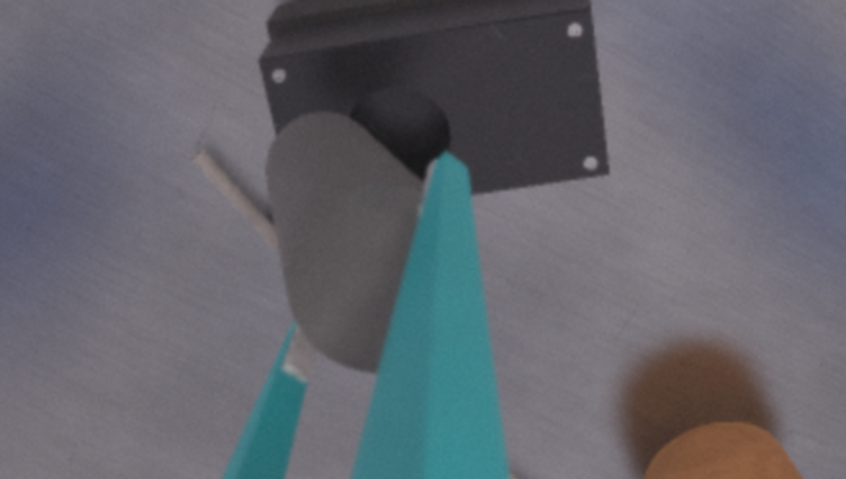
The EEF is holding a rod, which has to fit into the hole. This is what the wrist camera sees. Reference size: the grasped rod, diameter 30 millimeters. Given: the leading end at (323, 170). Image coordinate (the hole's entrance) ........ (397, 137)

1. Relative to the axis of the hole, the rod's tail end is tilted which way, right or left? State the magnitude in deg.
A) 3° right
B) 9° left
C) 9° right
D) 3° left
C
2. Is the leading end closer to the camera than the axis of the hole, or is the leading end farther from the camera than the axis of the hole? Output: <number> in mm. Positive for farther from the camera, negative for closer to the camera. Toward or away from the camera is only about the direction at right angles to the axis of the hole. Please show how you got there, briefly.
Leading end at (323, 170), hole at (397, 137)
Gap along the axis ≈ 38.1 mm
Pushed straight in, it lands at (339, 116)
Its miss has a component of 6.5 px closer to the camera
Scale that way ≈ 3.17 px/mm
Offset = 6.5 / 3.17 = 2.1 mm
=> -2.1
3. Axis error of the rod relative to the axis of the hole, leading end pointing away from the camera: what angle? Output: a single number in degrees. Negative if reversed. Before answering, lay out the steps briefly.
Leading end at (323, 170)
50 mm back along its center line: (344, 208)
If it were straight, that would be at (294, 267)
The difference has a component of 61.6 px closer to the camera
At about 4.19 px/mm, that's 61.6 / 4.19 = 14.7 mm
Its tail end leans asin(14.7 / 50) = 17° that way, so its leading end points farther from the camera
=> 17
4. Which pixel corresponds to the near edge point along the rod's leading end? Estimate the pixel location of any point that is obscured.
(333, 112)
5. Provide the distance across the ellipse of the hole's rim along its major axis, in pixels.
106 px
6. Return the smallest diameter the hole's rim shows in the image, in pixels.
98 px
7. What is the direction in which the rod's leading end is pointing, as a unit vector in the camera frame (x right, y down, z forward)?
[-0.31, -0.14, 0.94]
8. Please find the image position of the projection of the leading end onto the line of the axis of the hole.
(389, 192)
